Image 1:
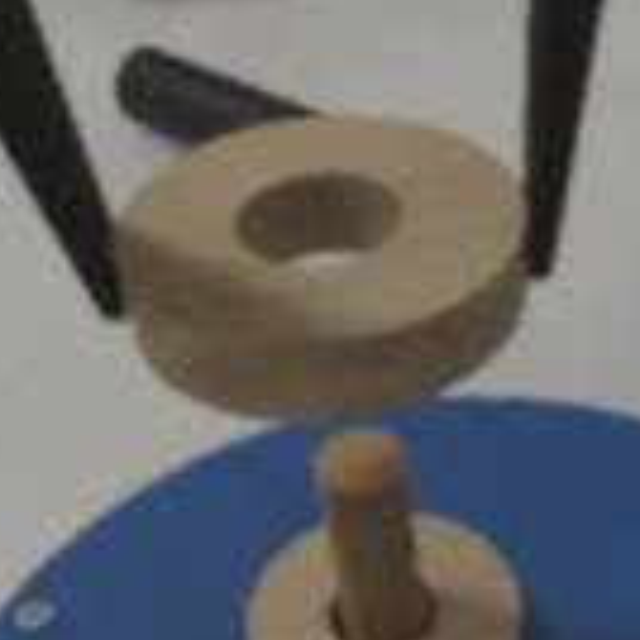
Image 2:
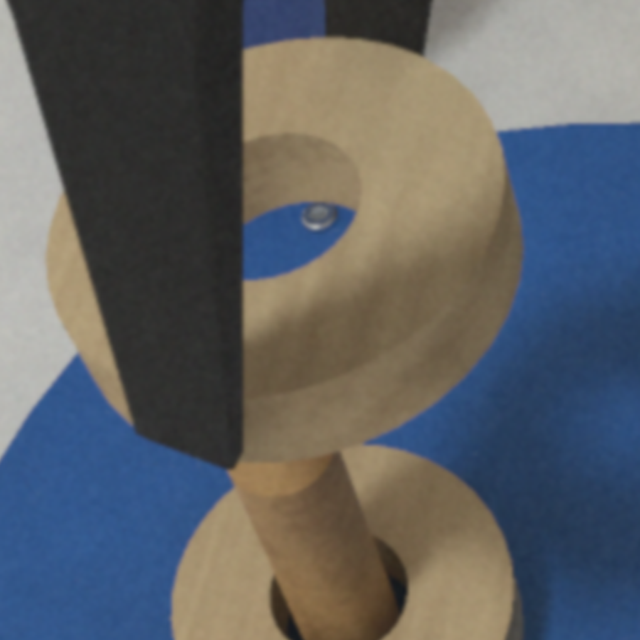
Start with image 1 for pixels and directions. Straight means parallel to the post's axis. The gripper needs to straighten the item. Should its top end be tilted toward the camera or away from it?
toward

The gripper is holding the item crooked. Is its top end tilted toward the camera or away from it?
away

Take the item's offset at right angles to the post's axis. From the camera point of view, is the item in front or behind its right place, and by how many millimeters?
In front, 10 mm

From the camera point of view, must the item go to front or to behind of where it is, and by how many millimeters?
To behind, 10 mm
